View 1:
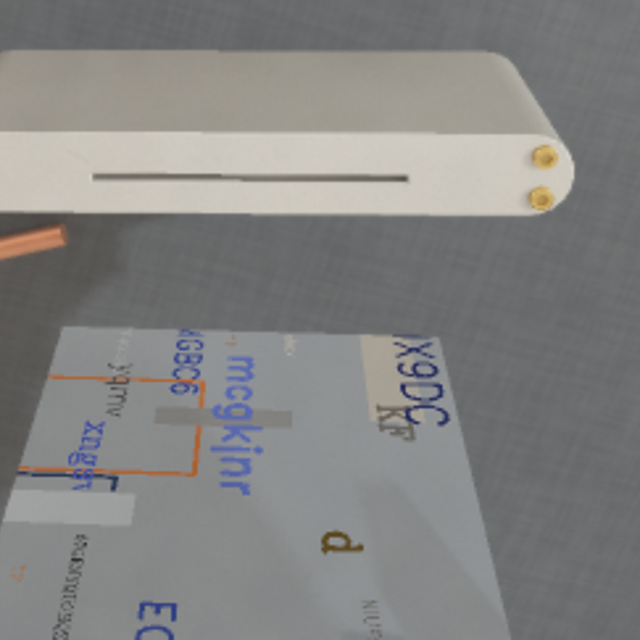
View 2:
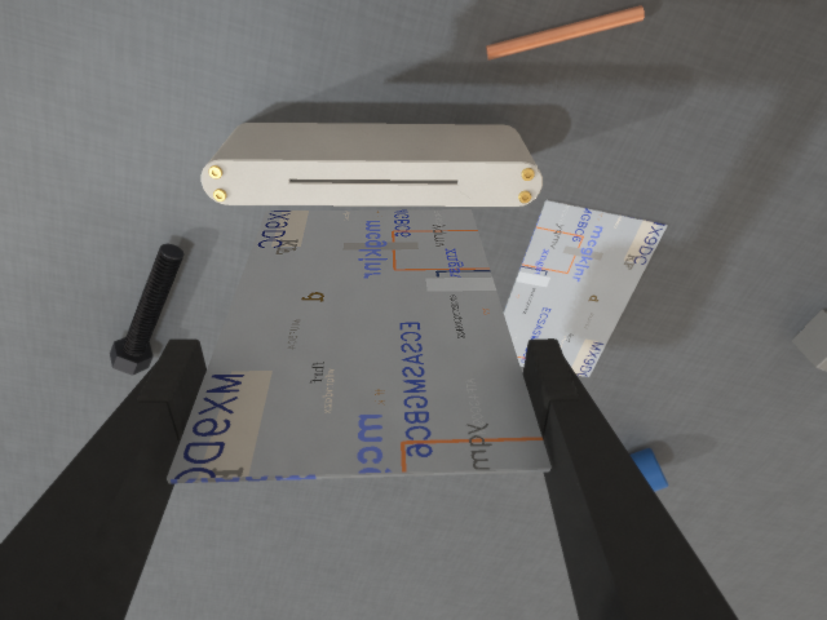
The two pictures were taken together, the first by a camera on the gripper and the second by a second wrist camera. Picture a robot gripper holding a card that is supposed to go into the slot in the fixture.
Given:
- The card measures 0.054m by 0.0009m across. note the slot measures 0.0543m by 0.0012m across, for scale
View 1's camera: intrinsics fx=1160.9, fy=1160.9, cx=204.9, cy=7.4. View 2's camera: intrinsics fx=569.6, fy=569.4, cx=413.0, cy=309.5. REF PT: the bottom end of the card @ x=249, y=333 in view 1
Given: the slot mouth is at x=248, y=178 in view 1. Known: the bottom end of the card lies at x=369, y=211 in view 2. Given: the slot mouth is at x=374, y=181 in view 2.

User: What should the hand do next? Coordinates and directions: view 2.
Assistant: Shift the card 6.3 mm away from the viewer. Then guide it straight in.
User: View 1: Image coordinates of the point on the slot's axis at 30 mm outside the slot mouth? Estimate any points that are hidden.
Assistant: x=251, y=270
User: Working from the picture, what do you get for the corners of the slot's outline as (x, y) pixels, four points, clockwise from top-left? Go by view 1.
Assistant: x=97, y=174, x=401, y=176, x=400, y=183, x=98, y=181
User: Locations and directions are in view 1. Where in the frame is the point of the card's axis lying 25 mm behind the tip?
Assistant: x=245, y=447
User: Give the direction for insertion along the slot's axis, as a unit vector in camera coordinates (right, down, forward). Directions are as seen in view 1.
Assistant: [0.02, -0.31, 0.95]
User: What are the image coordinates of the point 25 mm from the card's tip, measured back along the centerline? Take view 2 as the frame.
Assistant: x=368, y=258
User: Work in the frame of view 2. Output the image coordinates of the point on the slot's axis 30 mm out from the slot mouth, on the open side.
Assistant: x=370, y=222
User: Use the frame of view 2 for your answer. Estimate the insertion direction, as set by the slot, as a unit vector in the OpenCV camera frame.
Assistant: [-0.02, -0.56, 0.83]
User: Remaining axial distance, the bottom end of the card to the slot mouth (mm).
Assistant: 36.7 mm
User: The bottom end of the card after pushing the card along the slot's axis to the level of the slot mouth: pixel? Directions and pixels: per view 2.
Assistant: x=374, y=162
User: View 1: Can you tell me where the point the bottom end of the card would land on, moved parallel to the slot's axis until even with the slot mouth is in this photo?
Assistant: x=246, y=211
